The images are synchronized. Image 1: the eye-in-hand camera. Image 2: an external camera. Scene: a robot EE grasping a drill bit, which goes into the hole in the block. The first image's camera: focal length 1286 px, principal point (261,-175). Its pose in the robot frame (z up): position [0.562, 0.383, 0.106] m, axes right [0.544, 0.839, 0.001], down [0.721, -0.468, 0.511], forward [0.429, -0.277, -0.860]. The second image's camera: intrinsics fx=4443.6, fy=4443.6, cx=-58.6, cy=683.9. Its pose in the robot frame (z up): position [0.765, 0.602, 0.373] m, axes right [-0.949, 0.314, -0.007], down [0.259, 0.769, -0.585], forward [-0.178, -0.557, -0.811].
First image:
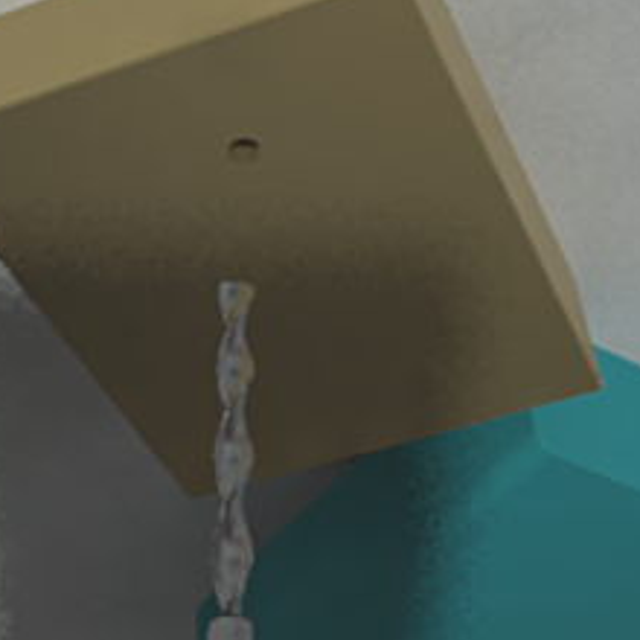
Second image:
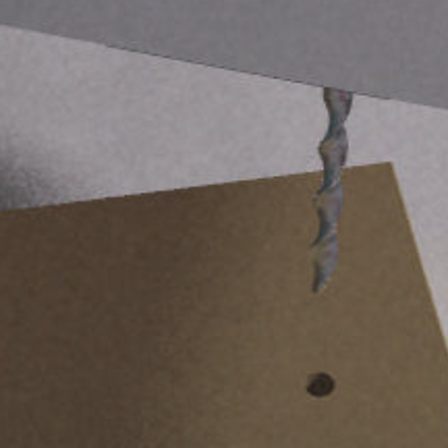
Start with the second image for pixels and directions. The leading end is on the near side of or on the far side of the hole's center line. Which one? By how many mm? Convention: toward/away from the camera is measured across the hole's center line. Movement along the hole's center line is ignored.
0.6 mm to the far side
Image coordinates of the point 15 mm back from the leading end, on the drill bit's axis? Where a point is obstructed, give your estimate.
(329,183)
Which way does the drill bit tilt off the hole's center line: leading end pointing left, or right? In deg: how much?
0°
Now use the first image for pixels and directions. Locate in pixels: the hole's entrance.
(244,151)
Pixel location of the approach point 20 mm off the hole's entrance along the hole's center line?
(241,325)
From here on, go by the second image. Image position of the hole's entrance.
(319,384)
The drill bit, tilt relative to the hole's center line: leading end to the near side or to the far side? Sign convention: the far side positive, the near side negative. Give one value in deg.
0
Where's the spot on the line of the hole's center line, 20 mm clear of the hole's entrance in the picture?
(331,257)
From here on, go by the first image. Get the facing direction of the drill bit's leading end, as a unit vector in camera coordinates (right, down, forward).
[0.00, -0.51, 0.86]
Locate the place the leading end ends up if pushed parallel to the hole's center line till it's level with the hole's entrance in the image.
(239,158)
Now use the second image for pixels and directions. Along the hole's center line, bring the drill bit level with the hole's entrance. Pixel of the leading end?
(311,379)
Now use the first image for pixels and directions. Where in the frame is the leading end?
(237,287)
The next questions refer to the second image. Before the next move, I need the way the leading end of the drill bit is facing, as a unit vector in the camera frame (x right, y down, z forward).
[0.01, 0.58, 0.81]
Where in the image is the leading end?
(320,283)
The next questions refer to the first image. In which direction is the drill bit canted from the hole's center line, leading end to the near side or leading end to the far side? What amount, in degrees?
0°
